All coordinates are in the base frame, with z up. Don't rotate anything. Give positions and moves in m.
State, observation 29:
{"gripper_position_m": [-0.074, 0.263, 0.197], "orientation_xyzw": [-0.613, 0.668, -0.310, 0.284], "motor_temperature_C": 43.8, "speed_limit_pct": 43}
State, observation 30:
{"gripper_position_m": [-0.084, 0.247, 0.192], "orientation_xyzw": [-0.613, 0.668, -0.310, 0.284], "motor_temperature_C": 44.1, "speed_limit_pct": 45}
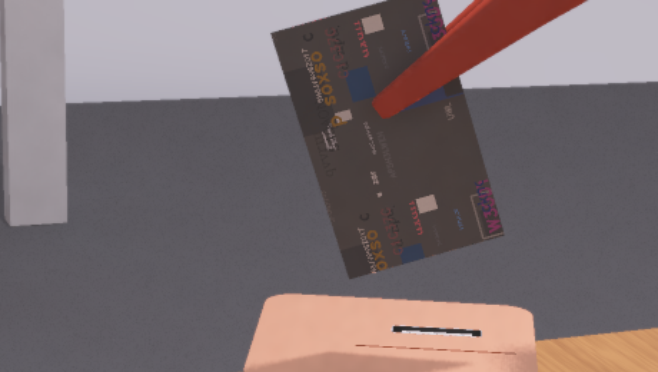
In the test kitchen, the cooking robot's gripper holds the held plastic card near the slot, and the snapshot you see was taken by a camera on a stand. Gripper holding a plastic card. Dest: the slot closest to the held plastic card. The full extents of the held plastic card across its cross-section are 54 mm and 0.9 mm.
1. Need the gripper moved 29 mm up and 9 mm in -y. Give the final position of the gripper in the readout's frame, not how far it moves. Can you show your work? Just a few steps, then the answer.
Now at [-0.084, 0.247, 0.192]
Move by [0.000, -0.009, 0.029]
x: -0.084 + 0.000 = -0.084
y: 0.247 - 0.009 = 0.238
z: 0.192 + 0.029 = 0.221
Answer: [-0.084, 0.238, 0.221]
